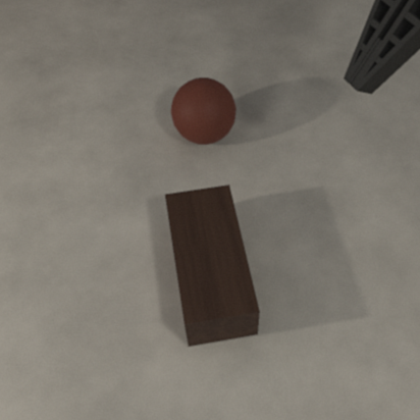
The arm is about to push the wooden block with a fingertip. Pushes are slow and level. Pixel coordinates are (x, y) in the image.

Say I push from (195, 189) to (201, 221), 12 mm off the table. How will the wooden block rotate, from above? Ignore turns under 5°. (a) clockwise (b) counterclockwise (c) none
c
